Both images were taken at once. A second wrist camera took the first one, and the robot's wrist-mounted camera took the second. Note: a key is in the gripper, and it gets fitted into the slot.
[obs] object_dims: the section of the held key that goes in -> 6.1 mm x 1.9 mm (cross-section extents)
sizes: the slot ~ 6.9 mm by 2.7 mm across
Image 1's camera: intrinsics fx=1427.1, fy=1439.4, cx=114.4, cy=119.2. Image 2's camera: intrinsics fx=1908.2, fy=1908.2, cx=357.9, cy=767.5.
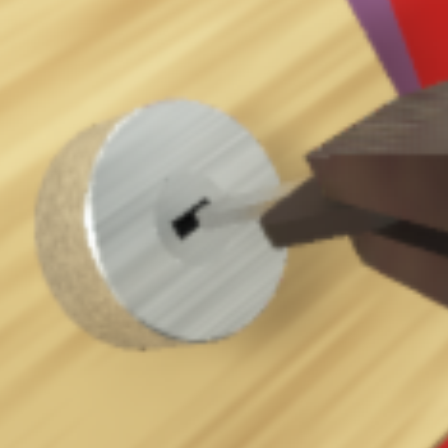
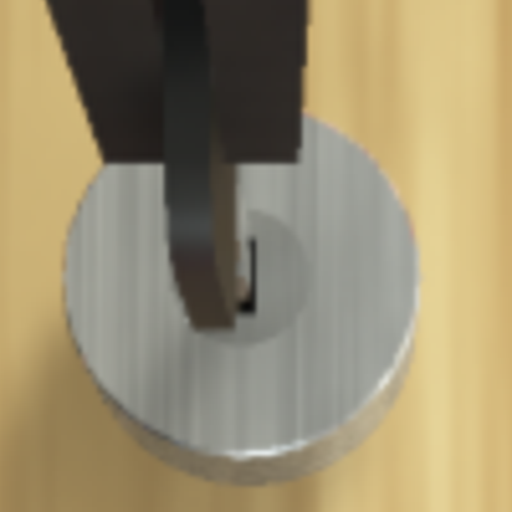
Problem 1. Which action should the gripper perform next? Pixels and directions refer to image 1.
It's lined up and straight, so guide it straight in.
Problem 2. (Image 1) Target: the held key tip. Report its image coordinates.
[203, 215]
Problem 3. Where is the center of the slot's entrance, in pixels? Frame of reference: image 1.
[193, 218]
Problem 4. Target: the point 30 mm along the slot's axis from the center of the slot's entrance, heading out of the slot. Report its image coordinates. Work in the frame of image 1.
[346, 180]
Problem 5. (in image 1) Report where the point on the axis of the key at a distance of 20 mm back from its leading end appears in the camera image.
[302, 191]
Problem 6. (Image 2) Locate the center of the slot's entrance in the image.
[240, 277]
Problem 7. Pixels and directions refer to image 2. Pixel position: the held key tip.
[239, 273]
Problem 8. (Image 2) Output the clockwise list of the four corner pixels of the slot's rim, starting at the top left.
[225, 237], [256, 237], [256, 316], [225, 316]
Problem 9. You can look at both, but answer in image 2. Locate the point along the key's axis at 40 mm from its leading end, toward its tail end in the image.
[197, 94]
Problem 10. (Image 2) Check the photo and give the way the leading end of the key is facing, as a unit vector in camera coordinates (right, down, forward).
[0.01, 0.03, 1.00]
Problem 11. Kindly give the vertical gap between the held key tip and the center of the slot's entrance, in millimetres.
1.8 mm
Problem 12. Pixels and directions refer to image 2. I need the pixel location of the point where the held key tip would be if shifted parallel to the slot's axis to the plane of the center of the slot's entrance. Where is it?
[240, 280]
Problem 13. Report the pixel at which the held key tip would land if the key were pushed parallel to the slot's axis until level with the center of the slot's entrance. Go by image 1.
[195, 217]
